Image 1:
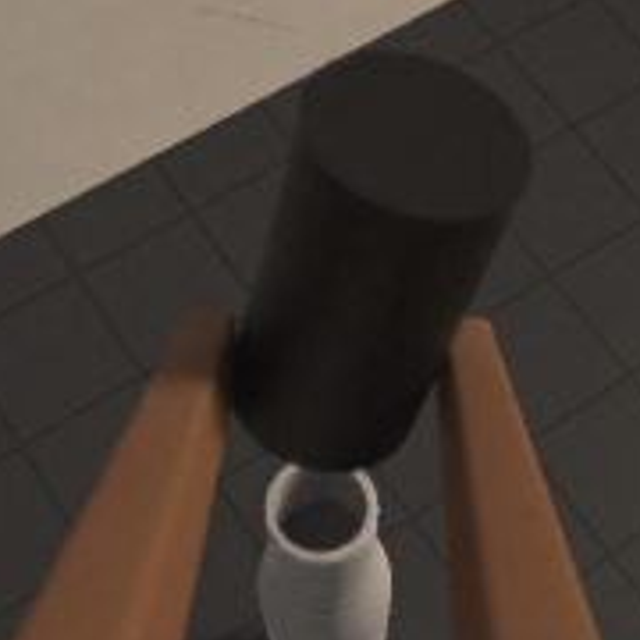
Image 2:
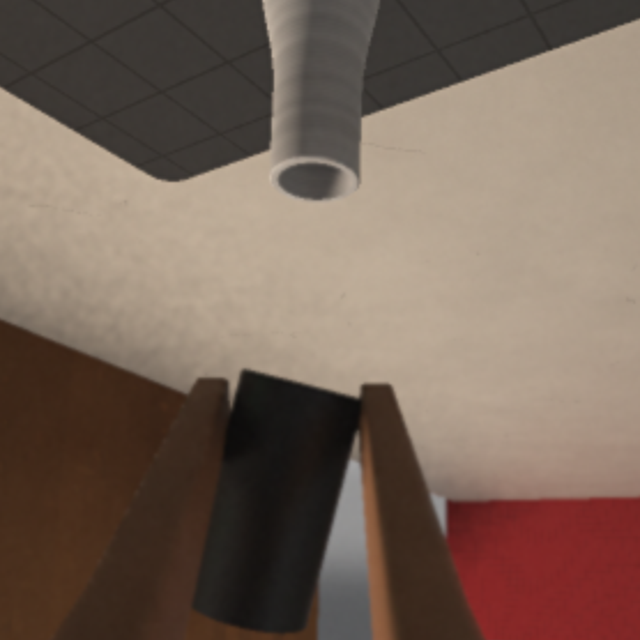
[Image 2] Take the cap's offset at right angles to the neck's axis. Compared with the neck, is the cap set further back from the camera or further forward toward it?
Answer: Further back
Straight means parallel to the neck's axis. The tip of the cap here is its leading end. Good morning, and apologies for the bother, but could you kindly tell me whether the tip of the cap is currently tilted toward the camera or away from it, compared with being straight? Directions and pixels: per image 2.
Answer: Toward
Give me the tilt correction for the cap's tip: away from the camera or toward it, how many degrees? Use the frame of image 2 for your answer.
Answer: Away from the camera, 14°
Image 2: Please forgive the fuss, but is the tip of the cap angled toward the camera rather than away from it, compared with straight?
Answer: Yes
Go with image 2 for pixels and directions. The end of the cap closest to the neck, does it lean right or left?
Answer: It leans right.
